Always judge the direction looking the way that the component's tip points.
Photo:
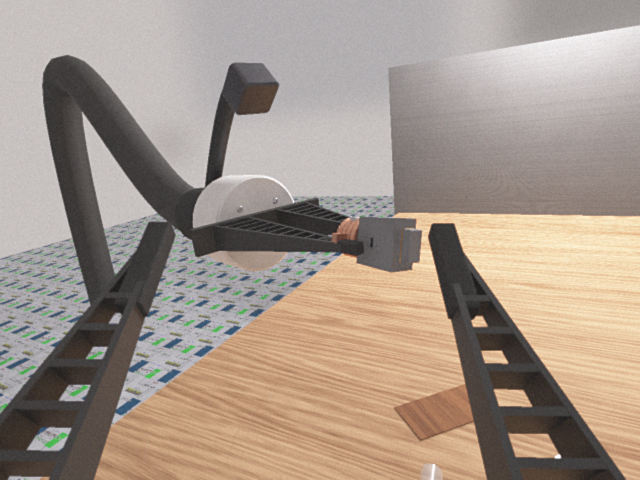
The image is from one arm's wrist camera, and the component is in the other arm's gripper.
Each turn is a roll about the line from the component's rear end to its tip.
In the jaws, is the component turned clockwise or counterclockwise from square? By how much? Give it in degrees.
13° counterclockwise
